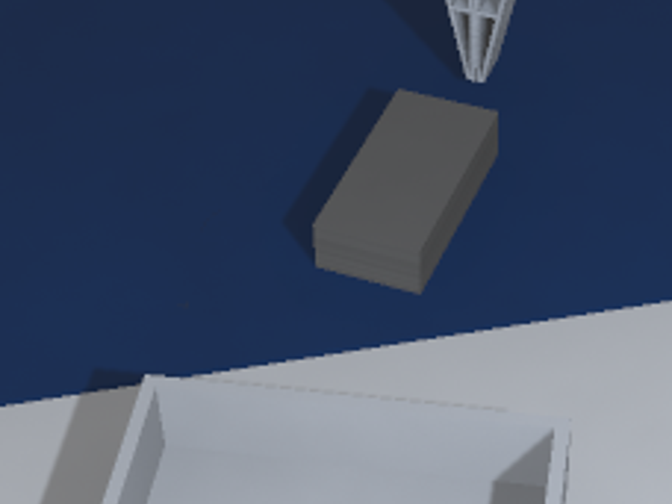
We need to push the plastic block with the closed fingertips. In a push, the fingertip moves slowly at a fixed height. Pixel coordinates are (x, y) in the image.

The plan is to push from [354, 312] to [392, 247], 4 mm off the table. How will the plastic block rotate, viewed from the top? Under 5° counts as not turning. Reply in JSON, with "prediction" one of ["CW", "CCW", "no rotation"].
{"prediction": "no rotation"}
